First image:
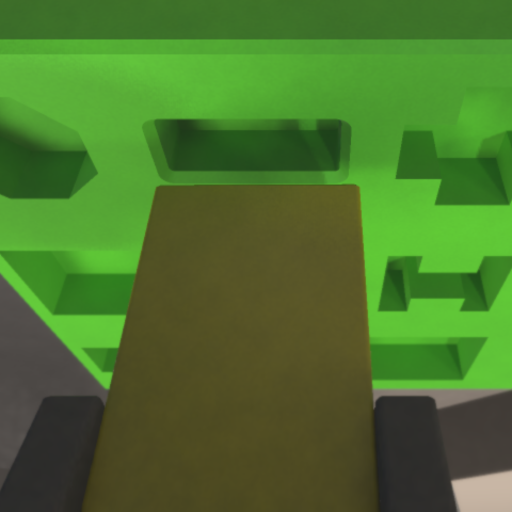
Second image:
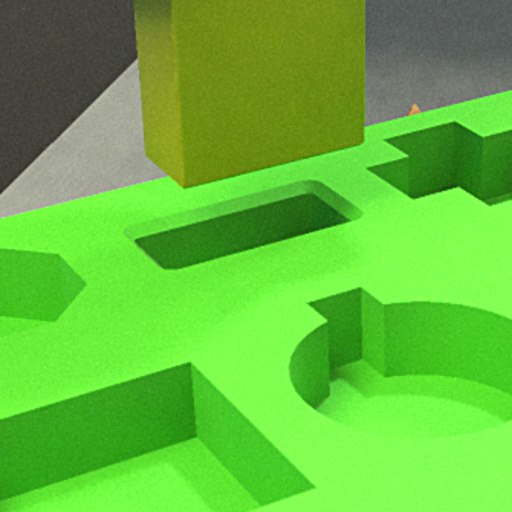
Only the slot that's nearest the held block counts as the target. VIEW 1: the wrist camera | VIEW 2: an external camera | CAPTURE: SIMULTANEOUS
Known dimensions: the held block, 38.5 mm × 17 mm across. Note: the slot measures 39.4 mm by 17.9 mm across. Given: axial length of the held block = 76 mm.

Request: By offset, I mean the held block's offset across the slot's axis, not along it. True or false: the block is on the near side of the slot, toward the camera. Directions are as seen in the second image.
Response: False
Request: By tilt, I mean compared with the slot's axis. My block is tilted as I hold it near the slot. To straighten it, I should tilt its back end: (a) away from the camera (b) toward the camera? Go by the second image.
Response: a
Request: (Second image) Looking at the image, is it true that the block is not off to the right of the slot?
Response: No
